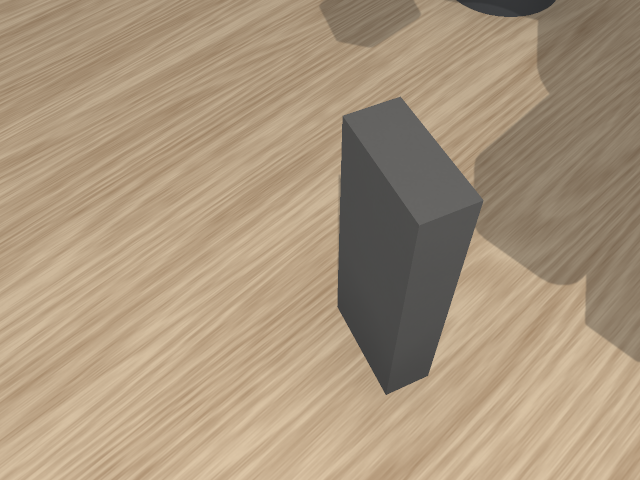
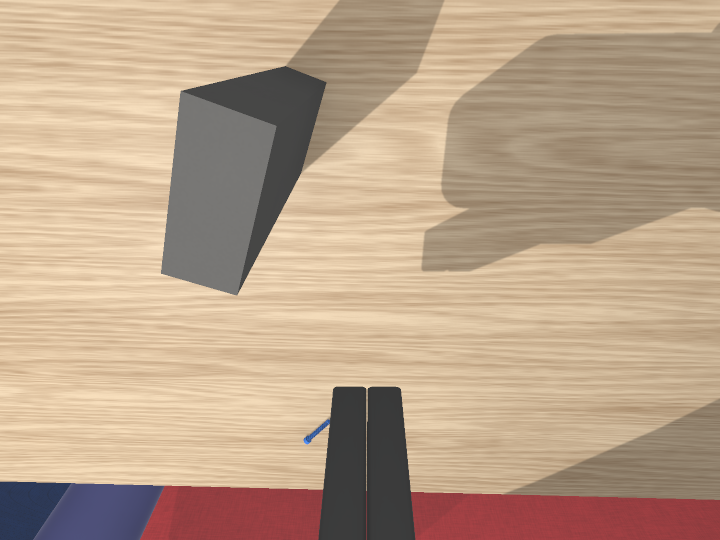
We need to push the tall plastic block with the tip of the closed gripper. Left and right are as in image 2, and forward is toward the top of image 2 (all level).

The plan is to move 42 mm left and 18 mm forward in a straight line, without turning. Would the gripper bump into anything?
No.
